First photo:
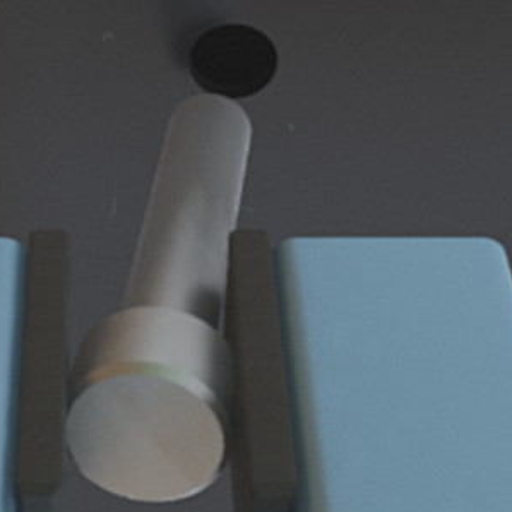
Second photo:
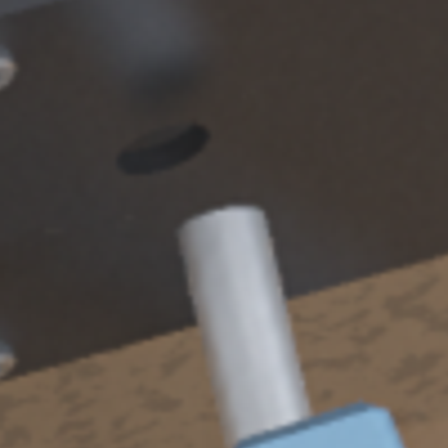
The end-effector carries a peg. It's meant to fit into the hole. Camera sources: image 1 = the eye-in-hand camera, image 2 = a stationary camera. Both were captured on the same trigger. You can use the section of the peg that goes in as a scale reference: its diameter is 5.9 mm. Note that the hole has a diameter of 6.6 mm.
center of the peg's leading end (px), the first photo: (209,130)
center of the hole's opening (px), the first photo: (233,62)
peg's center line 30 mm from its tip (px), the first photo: (155,385)
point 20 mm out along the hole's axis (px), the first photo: (242,231)
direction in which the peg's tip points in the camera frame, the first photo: [0.15, -0.48, 0.86]
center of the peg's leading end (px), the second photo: (221,224)
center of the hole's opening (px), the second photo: (163,149)
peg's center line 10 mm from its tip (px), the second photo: (254,368)
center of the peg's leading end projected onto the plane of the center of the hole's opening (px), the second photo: (194,152)
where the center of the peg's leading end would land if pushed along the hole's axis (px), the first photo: (208,87)
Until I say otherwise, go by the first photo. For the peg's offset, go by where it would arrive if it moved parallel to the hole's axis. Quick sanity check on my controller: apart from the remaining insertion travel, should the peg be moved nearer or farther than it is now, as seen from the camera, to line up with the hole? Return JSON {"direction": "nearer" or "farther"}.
{"direction": "nearer"}
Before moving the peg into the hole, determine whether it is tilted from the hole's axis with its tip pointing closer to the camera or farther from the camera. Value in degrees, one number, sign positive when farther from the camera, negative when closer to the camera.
6
